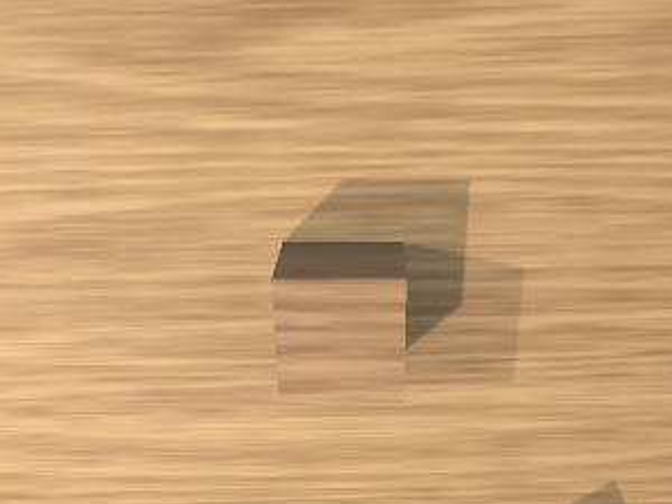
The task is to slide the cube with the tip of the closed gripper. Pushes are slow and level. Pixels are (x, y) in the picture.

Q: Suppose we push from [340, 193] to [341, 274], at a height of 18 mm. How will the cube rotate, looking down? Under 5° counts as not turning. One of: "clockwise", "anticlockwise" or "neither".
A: neither

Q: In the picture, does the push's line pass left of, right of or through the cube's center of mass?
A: Through it

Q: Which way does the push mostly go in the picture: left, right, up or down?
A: down
